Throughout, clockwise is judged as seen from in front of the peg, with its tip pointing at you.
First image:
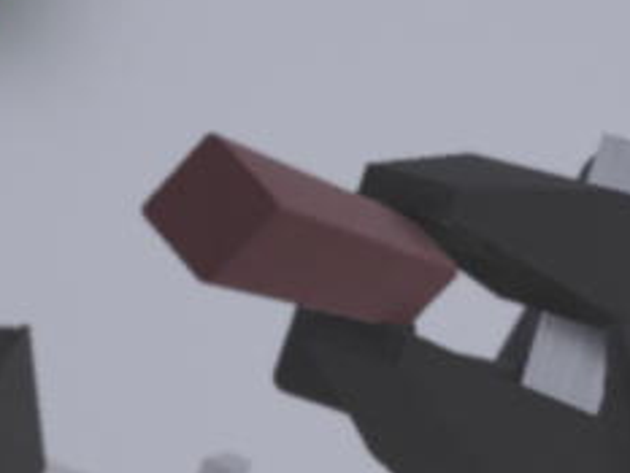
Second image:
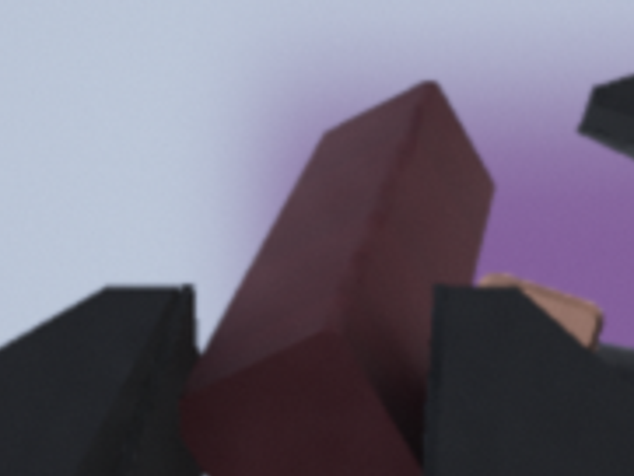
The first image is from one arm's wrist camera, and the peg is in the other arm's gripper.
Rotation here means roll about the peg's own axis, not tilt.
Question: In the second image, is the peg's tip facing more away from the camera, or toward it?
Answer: away
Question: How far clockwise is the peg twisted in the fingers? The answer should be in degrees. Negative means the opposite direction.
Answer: 29
